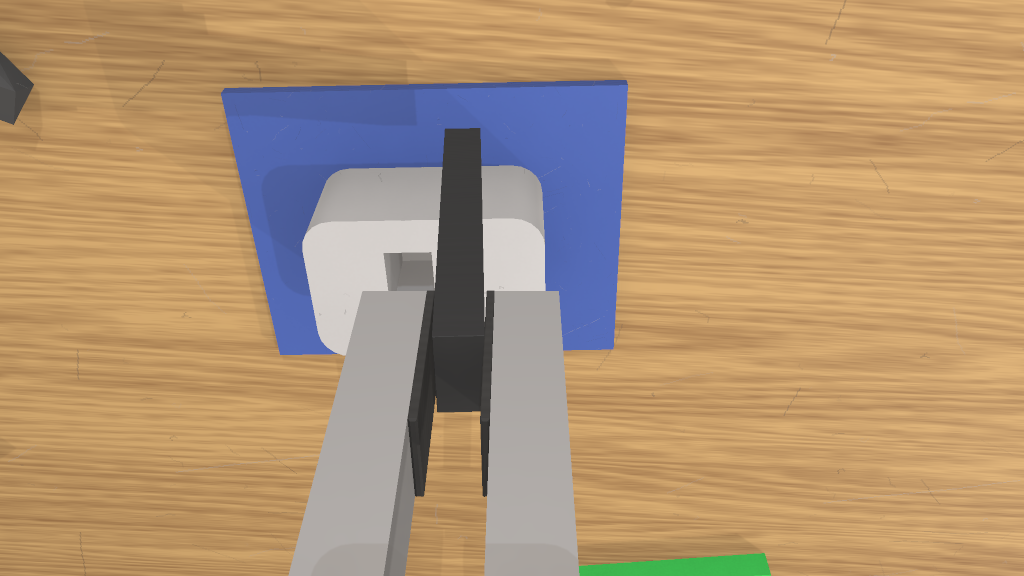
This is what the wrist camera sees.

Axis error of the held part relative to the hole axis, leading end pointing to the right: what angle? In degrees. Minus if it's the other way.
-2
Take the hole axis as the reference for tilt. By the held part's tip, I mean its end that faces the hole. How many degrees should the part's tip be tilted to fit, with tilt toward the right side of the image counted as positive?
2°
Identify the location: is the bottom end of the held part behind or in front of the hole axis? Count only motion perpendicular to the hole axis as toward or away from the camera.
In front
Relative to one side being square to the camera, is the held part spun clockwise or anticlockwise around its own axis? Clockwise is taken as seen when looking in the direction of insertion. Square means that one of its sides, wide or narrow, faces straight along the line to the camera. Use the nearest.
Anticlockwise
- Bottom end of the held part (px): (463, 159)
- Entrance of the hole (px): (411, 285)
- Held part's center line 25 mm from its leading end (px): (462, 211)
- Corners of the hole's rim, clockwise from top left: (383, 253), (431, 252), (437, 315), (391, 316)
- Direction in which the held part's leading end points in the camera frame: [-0.04, -0.57, 0.82]
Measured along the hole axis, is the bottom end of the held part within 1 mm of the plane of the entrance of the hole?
No
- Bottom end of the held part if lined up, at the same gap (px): (409, 294)
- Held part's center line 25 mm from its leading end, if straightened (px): (458, 210)
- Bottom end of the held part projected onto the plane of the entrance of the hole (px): (464, 151)
